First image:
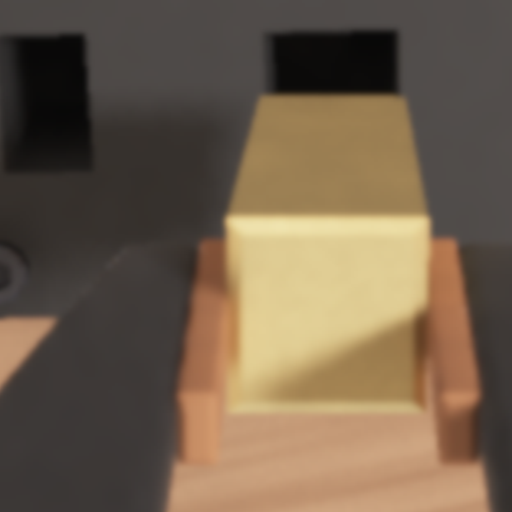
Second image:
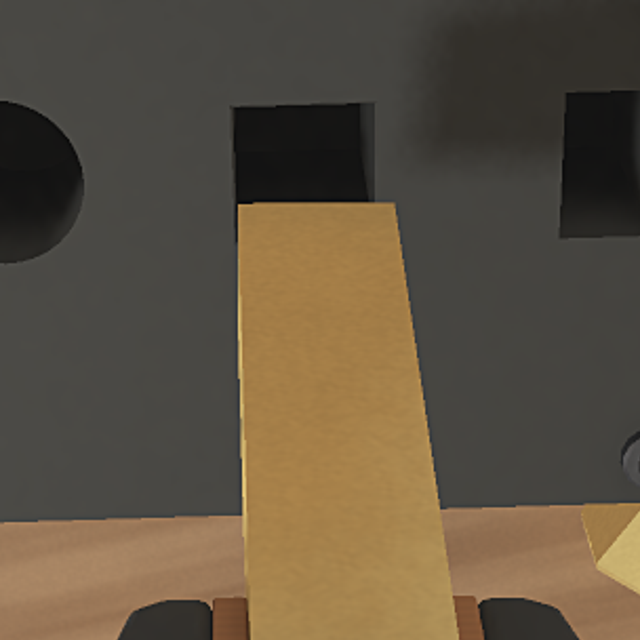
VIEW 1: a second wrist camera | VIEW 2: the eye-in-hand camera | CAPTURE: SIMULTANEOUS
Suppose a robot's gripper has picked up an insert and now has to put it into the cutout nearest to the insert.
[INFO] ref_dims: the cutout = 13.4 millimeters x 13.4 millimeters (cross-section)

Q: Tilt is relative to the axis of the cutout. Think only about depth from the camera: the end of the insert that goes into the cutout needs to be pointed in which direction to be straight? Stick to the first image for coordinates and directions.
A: Toward the camera
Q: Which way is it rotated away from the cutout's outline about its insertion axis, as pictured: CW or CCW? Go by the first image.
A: CW
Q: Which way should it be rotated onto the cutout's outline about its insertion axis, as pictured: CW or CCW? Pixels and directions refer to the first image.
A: CCW
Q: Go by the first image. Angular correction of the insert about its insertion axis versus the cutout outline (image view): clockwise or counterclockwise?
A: counterclockwise
